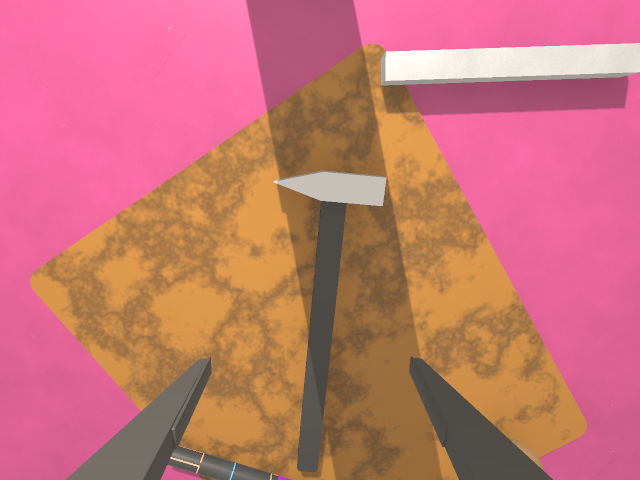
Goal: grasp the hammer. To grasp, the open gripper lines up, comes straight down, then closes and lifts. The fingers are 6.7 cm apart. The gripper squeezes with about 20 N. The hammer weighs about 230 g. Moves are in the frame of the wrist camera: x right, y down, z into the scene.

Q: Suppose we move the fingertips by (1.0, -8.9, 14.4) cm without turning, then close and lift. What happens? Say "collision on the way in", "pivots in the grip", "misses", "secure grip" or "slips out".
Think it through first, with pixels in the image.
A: Open fingertips: (283, 176) and (374, 177)
Their height above the table: 0.3 cm
Way in: a finger hits the hammer at (378, 176).
Answer: collision on the way in

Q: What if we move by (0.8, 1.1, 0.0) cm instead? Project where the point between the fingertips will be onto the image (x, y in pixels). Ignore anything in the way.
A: (334, 396)

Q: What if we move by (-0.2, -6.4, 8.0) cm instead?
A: (310, 200)

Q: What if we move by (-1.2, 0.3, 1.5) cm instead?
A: (279, 357)

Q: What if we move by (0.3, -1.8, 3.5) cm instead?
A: (319, 296)

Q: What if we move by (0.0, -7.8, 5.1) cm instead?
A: (313, 165)

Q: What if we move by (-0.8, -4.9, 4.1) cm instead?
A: (296, 225)
